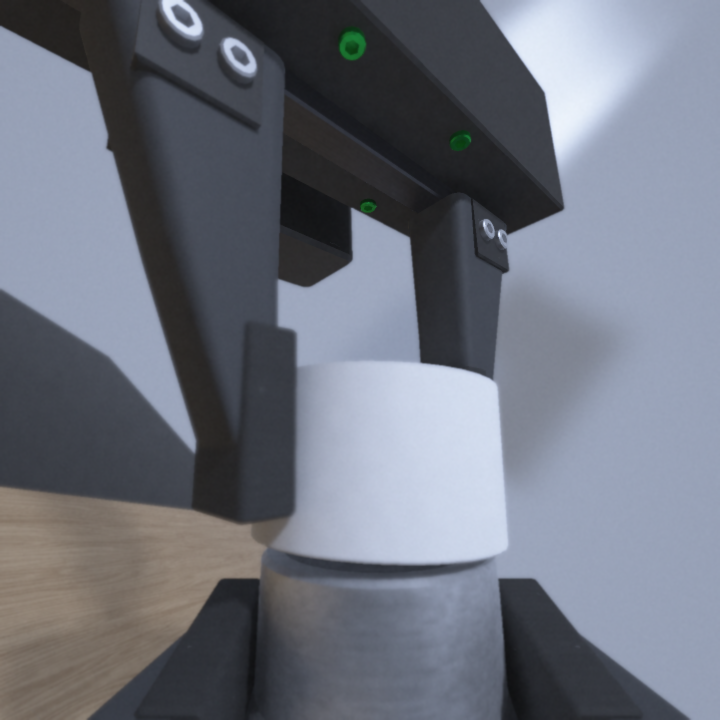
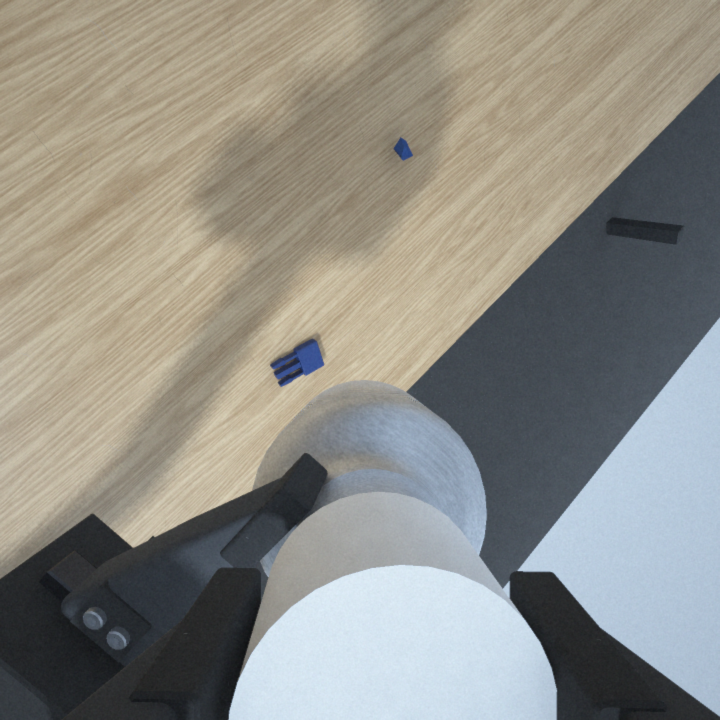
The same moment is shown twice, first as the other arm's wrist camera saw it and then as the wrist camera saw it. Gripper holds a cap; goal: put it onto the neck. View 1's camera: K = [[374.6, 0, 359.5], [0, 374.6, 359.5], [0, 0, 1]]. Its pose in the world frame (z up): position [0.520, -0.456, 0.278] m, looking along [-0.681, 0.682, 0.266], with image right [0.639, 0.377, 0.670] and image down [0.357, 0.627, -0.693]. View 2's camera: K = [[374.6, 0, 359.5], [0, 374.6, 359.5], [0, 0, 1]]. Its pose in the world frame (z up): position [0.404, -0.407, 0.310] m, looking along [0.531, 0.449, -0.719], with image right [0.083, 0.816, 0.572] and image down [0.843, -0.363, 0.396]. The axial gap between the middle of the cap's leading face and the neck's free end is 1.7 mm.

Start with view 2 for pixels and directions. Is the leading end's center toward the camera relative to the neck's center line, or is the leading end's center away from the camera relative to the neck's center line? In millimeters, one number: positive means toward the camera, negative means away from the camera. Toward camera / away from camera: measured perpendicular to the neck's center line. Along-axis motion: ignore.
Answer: 0.0

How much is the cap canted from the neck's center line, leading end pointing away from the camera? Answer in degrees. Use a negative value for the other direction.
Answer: 0

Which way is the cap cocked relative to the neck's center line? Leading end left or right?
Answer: Left

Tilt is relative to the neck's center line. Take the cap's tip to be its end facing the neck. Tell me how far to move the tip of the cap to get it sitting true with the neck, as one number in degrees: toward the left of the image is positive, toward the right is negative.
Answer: -3°
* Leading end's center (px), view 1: [376, 534]
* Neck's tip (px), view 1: [377, 544]
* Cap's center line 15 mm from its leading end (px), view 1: [378, 450]
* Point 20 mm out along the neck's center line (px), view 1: [375, 433]
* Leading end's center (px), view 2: [376, 600]
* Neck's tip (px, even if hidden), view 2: [375, 594]
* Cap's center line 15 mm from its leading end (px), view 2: [386, 660]
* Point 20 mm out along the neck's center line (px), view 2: [382, 677]
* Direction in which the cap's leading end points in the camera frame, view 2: [-0.07, -0.02, 1.00]
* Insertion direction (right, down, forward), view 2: [-0.01, -0.02, 1.00]
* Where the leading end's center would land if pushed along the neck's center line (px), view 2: [375, 594]
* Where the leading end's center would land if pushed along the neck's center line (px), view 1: [377, 544]

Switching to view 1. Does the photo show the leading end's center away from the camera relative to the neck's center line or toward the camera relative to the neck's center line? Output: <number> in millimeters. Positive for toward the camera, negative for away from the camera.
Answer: 0.0
